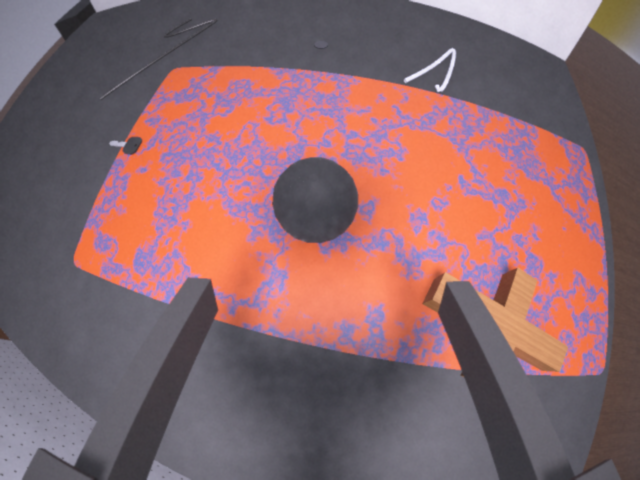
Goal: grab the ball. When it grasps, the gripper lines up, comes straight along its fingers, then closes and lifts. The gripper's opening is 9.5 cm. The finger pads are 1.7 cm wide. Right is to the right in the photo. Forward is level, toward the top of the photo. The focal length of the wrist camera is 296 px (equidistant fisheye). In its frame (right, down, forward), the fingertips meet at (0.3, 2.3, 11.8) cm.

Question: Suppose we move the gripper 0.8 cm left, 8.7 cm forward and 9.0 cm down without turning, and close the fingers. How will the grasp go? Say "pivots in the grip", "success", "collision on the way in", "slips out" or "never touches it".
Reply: success

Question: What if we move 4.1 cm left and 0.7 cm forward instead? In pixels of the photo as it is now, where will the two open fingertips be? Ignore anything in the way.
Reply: (141, 273) and (344, 281)

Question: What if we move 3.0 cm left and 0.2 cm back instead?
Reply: (156, 292) and (371, 302)

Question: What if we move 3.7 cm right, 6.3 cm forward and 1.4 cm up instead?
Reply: (302, 144) and (499, 156)

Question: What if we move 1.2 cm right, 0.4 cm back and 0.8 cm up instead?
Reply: (235, 300) and (473, 301)
